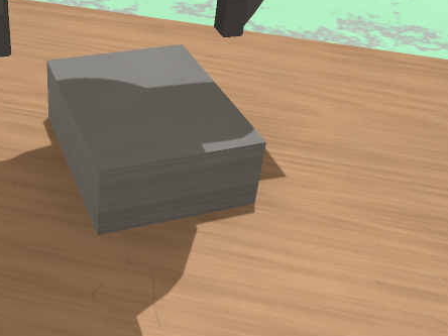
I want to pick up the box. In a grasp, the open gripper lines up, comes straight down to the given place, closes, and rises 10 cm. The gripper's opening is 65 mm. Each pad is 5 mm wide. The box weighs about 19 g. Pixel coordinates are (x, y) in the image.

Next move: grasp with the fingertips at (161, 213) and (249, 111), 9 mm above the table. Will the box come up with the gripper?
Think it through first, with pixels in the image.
Way in: clear.
The fingers overlap it by 14 mm from their tips.
They meet a corner or a slope.
That's too steep for friction to hold.
Answer: No.
